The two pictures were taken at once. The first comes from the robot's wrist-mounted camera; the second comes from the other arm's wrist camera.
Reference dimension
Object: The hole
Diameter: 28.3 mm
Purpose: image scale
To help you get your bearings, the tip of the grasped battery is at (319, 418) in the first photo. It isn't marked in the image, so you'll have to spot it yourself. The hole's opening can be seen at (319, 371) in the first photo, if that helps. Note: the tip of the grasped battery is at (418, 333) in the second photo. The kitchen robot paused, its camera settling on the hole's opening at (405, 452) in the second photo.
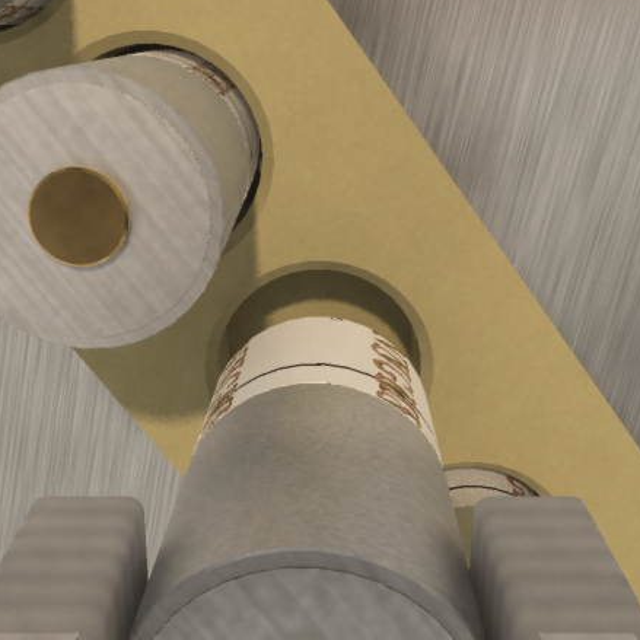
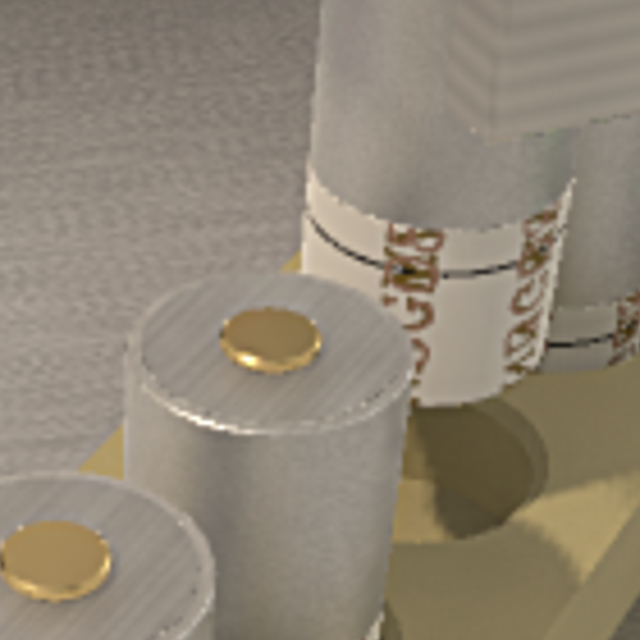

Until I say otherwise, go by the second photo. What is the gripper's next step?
It's lined up and straight, so push it straight in.
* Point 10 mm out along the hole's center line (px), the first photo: (319, 400)
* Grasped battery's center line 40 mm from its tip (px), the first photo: (309, 627)
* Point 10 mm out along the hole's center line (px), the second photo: (415, 379)
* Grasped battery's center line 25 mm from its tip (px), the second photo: (445, 125)
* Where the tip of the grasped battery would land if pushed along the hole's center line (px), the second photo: (403, 453)
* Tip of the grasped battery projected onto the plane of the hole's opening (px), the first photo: (319, 369)
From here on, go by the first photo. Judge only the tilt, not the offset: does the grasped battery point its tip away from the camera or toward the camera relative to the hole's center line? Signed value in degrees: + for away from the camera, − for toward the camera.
1
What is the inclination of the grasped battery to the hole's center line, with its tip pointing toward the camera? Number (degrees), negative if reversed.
-1
